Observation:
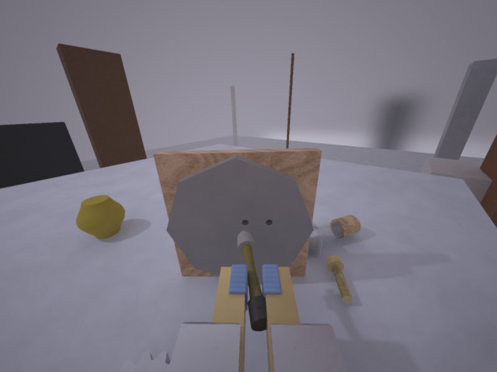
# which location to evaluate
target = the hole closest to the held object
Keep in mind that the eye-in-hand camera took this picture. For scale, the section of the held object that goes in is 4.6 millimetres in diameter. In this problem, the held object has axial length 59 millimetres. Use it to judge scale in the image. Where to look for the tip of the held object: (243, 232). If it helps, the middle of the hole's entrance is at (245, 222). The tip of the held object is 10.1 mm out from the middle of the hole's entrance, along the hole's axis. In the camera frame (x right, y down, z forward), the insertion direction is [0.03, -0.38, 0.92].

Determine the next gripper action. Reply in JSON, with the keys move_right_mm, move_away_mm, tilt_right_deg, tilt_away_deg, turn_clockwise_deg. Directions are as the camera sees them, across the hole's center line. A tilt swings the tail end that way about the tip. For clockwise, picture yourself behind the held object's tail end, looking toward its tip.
{"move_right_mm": 0.8, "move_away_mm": -1.3, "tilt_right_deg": -10, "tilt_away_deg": -1, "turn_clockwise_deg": 0}
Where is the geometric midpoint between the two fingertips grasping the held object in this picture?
(254, 273)
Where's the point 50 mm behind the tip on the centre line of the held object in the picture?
(257, 302)
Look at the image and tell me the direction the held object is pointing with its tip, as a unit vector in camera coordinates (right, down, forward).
[-0.15, -0.40, 0.90]
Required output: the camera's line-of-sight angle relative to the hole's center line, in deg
36°
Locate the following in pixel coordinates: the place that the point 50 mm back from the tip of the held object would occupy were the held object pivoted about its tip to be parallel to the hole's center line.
(238, 301)
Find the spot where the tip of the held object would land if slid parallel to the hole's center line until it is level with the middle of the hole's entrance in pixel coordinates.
(244, 224)
